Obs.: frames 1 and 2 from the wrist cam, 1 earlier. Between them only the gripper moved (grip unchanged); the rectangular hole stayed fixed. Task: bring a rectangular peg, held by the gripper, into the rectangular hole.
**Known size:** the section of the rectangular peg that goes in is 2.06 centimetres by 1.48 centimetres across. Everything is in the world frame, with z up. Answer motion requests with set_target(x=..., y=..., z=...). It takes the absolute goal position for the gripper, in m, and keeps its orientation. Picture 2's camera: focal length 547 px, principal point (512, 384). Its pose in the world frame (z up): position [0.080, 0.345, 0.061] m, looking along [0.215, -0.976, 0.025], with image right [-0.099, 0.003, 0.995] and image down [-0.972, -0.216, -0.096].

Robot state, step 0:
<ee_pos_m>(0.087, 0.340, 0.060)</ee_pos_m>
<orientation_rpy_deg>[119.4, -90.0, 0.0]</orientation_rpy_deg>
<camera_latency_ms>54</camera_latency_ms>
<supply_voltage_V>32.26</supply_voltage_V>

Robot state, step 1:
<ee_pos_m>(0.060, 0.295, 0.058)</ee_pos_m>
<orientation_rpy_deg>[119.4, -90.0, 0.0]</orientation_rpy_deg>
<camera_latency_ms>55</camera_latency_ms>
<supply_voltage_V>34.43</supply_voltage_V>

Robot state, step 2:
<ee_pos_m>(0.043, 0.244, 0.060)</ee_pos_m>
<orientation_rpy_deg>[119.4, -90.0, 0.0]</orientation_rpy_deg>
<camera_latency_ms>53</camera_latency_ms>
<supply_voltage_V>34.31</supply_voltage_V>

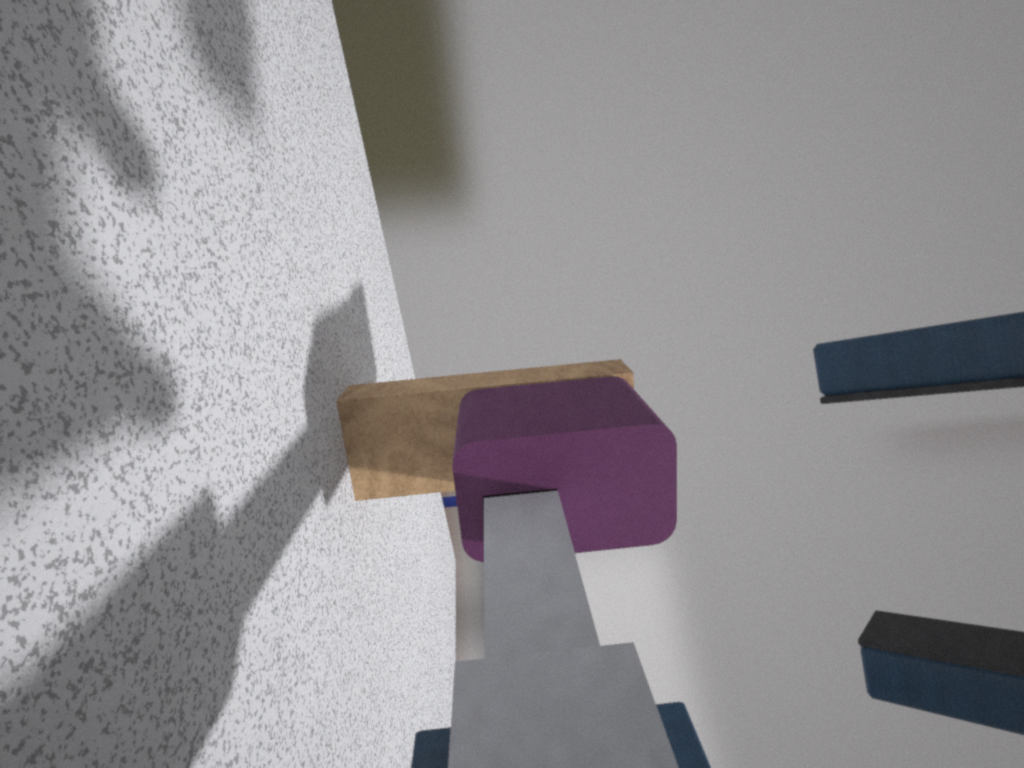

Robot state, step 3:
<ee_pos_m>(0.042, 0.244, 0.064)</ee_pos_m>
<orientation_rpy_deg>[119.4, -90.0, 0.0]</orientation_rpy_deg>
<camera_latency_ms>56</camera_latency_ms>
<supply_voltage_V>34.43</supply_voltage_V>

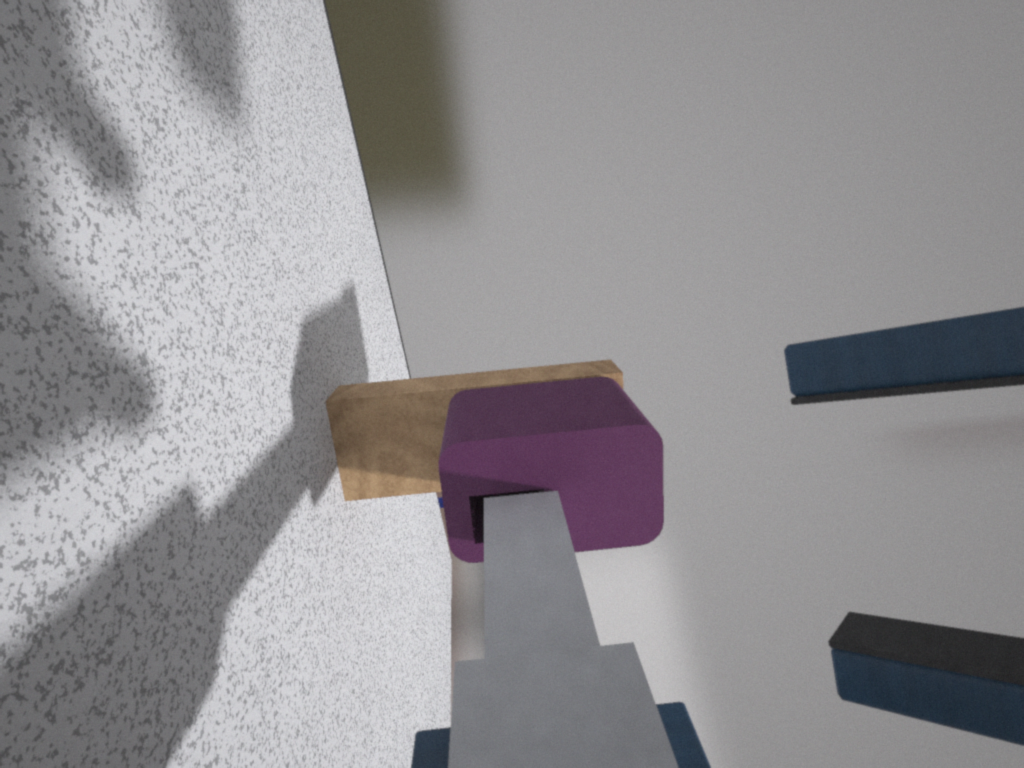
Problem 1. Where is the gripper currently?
(0.042, 0.244, 0.064)

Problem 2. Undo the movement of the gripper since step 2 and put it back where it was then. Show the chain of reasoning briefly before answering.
Now at (0.042, 0.244, 0.064)
Move by (0.001, 0.000, -0.004)
x: 0.042 + 0.001 = 0.043
y: 0.244 + 0.000 = 0.244
z: 0.064 - 0.004 = 0.060
Final answer: set_target(x=0.043, y=0.244, z=0.060)

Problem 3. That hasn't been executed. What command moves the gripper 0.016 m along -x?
set_target(x=0.026, y=0.244, z=0.064)
